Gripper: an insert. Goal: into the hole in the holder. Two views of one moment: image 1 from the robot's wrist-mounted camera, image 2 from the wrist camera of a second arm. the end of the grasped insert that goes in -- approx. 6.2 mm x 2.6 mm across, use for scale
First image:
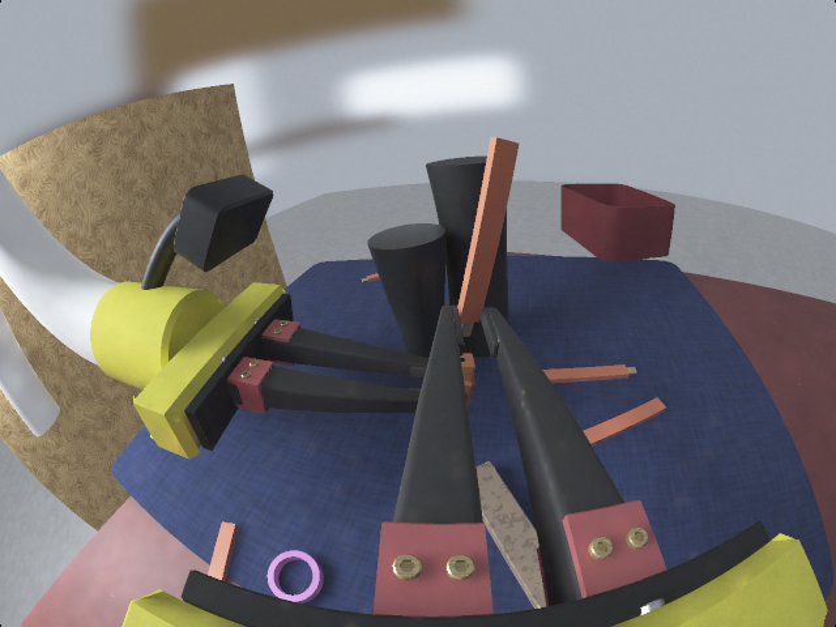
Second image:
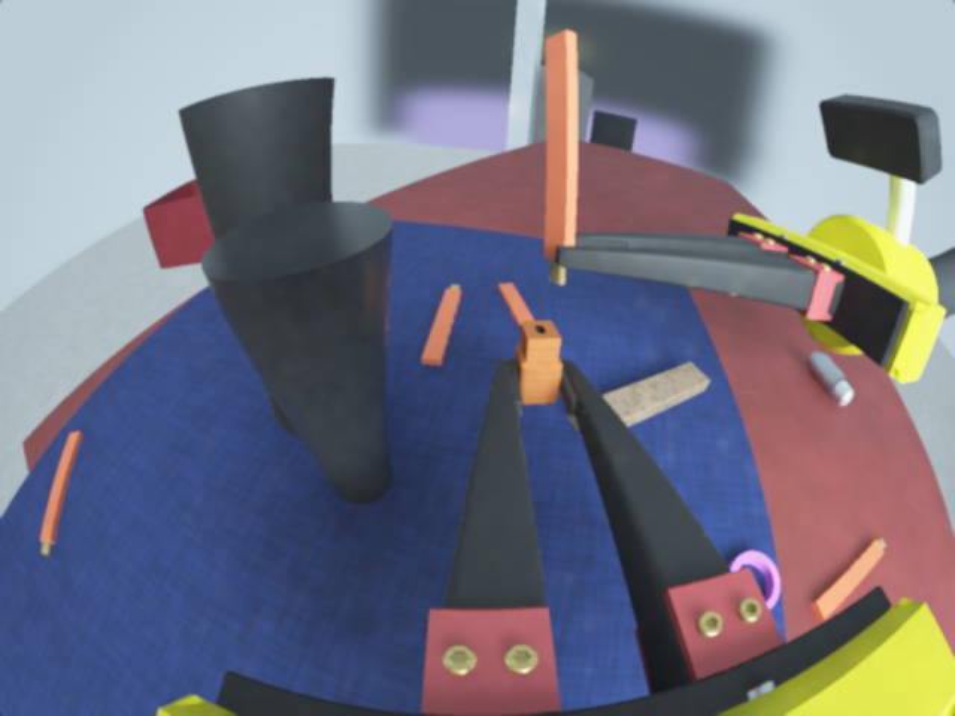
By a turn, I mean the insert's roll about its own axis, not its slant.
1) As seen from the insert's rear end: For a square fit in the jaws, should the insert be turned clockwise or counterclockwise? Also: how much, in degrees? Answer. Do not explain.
24° clockwise
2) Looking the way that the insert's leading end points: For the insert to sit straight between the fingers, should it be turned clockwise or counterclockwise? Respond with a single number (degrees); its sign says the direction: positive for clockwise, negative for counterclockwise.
24
